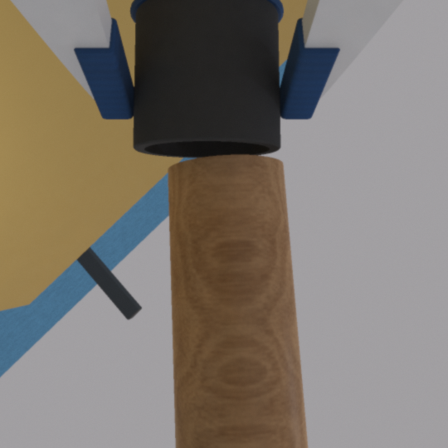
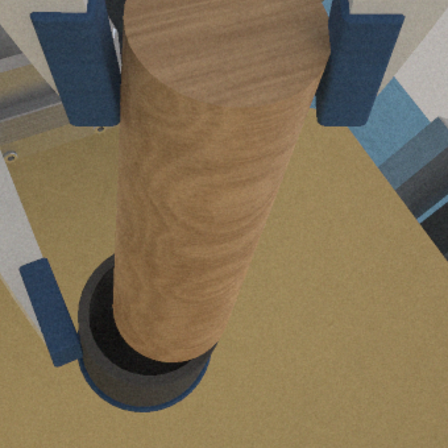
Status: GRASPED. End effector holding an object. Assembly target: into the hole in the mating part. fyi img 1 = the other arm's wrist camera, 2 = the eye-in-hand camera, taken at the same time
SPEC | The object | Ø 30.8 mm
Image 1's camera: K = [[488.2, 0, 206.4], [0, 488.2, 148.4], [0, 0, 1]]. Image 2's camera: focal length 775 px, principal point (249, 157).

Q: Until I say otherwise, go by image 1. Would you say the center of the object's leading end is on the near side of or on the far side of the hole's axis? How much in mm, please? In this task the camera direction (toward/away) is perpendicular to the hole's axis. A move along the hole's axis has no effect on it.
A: Far side, 1.4 mm
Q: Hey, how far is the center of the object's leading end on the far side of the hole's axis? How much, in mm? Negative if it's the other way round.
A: 1.4
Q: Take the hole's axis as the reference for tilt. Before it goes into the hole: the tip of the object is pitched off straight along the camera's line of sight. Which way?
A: Away from the lens
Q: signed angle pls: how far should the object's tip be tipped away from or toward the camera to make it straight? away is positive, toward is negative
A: -7°
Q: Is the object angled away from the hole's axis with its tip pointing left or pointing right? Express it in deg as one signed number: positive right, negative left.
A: -3
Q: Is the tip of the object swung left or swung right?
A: It's swung left.
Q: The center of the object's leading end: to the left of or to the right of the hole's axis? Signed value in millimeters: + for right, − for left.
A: 4.9
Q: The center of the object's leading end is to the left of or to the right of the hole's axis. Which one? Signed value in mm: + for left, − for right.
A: -4.9
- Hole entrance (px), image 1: (206, 150)
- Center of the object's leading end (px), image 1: (225, 168)
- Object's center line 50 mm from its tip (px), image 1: (236, 369)
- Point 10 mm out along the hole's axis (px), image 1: (206, 187)
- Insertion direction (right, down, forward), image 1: [0.00, -0.99, 0.13]
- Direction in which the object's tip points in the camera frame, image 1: [-0.05, -0.97, 0.24]
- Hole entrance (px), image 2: (151, 312)
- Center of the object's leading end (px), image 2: (172, 305)
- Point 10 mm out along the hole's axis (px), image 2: (154, 302)
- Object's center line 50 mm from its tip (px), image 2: (190, 215)
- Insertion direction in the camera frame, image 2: [-0.17, 0.43, 0.89]
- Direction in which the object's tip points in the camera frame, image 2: [-0.16, 0.53, 0.83]
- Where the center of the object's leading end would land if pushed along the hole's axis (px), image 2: (170, 309)
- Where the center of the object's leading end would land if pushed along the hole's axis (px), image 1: (225, 150)
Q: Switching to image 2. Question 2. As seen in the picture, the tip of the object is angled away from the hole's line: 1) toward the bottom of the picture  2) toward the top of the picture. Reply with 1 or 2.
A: 1
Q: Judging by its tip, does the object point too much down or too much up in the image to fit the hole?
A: down
